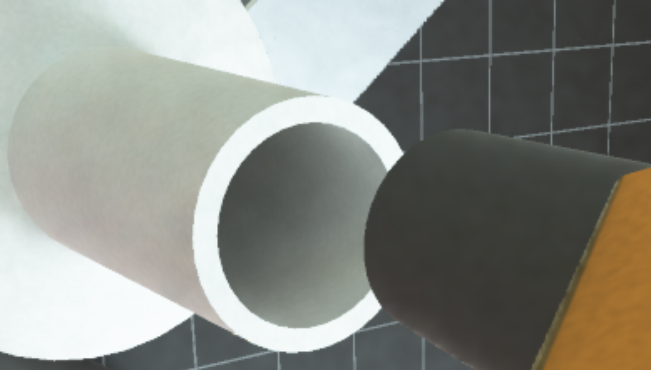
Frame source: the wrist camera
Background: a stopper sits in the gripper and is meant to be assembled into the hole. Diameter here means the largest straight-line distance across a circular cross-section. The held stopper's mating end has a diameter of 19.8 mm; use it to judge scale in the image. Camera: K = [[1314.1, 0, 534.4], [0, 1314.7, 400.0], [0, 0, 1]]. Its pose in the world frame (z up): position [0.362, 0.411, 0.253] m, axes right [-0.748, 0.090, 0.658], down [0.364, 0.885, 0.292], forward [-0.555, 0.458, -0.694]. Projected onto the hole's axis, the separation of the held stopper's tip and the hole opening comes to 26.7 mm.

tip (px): (450, 233)
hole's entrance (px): (311, 227)
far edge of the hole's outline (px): (390, 254)
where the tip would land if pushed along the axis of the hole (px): (279, 176)
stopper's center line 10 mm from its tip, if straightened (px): (530, 259)
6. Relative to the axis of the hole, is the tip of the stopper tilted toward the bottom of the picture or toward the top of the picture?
up
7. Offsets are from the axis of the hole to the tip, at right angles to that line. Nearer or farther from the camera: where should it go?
farther
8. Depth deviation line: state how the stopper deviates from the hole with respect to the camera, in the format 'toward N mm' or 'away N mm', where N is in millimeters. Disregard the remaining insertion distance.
toward 5 mm
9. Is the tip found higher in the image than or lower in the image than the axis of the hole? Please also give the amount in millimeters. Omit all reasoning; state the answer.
higher, 4 mm
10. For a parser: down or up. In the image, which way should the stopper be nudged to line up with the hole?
down
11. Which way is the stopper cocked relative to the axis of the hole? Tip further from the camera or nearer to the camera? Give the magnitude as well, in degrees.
nearer, 1 degree
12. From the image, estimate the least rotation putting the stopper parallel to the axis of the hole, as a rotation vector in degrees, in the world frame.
[2, 0, 0]
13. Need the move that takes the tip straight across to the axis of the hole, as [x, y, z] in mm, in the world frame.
[-2.5, 6.0, 0.0]
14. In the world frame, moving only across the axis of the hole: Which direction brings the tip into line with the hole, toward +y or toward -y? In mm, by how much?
+y, 6 mm
